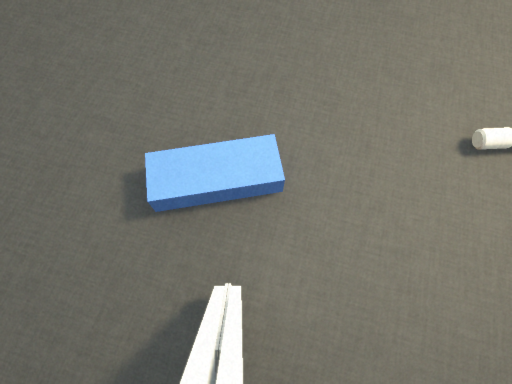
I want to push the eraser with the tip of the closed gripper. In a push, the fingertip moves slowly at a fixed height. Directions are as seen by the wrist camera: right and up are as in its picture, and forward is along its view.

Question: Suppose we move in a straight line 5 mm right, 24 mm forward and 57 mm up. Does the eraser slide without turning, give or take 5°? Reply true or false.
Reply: false

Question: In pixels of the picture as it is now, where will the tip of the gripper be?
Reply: [243, 152]

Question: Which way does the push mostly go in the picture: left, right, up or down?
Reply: up

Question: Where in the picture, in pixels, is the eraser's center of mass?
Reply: [215, 172]

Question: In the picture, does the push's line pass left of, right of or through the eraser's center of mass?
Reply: Right of it

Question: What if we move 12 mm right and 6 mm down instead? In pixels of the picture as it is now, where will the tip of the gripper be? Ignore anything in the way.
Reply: [261, 315]
